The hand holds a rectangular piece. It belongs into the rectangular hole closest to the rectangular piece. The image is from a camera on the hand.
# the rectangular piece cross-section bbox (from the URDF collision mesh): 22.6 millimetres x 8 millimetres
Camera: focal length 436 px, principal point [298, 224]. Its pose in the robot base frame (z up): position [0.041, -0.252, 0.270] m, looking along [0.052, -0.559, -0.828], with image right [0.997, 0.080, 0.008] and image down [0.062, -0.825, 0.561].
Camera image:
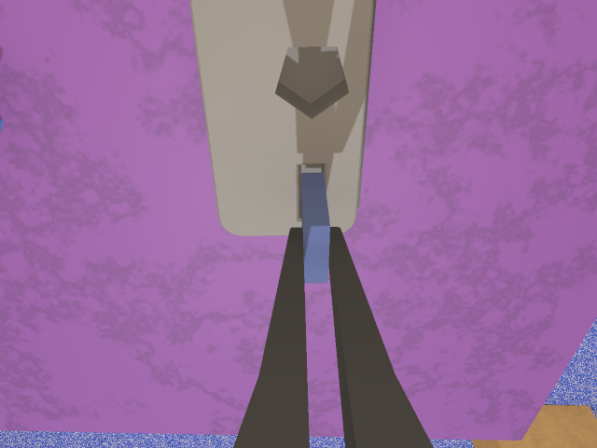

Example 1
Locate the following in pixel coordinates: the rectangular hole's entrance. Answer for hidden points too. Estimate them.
[311, 193]

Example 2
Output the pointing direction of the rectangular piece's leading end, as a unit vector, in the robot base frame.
[0.00, 0.00, -1.00]

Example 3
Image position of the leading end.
[312, 199]

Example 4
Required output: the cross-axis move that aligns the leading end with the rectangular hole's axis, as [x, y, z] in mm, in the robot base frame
[-0.2, -0.7, 0.0]

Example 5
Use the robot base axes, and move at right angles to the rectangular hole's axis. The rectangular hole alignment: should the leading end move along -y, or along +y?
-y

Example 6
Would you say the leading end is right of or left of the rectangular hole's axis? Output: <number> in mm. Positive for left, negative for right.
0

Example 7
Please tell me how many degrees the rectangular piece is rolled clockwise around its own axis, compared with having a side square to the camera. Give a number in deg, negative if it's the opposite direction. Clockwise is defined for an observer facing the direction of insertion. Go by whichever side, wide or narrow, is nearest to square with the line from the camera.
3.8

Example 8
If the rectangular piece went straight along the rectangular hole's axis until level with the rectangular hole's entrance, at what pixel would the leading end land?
[311, 192]

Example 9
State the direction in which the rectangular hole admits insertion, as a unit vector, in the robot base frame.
[0.00, 0.00, -1.00]

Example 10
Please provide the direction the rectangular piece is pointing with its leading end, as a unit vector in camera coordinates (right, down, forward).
[-0.01, -0.56, 0.83]

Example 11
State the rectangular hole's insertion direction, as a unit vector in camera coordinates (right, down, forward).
[-0.01, -0.56, 0.83]

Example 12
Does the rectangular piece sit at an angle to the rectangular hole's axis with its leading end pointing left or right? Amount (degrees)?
0.0°
